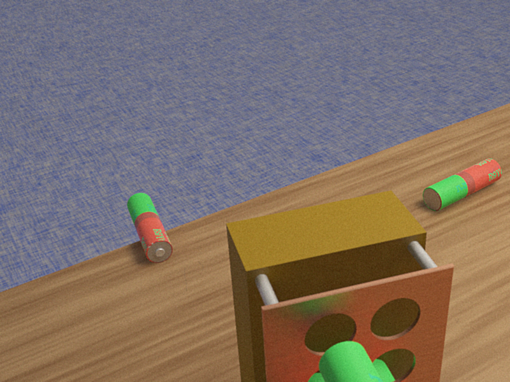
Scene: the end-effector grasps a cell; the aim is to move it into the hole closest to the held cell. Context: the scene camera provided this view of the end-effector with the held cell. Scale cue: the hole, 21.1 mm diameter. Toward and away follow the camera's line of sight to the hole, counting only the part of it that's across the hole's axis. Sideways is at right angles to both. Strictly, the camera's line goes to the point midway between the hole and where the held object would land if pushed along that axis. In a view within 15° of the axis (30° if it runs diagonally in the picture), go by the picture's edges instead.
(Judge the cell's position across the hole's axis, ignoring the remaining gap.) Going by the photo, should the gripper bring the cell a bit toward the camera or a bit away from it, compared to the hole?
A bit toward the camera, 1.9 mm.
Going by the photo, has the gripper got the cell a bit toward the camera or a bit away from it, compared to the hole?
A bit away from the camera, 1.9 mm.
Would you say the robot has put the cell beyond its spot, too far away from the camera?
Yes
